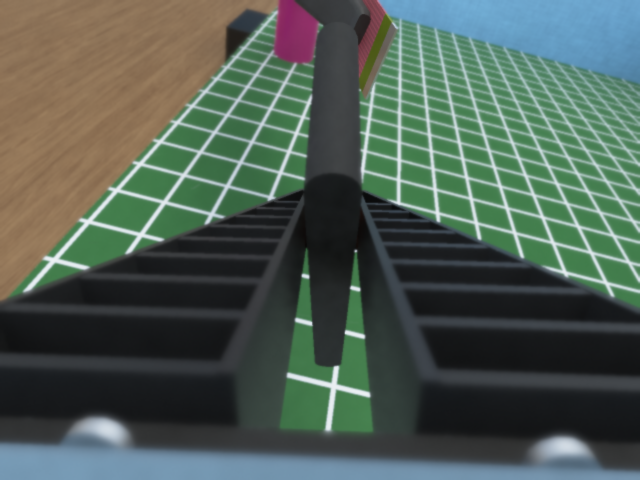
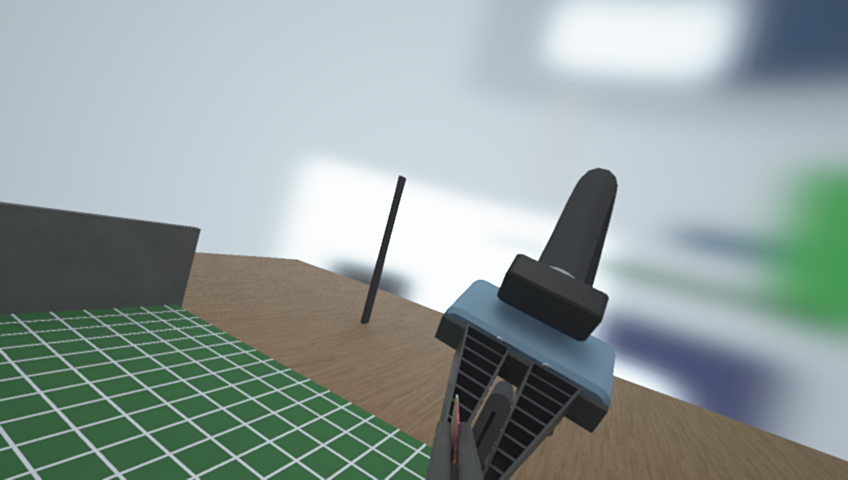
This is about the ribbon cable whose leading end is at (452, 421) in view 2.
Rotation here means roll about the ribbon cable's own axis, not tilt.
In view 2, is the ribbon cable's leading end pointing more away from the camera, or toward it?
away

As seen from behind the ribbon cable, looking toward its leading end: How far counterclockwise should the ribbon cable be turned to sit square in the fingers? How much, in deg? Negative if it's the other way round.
+9
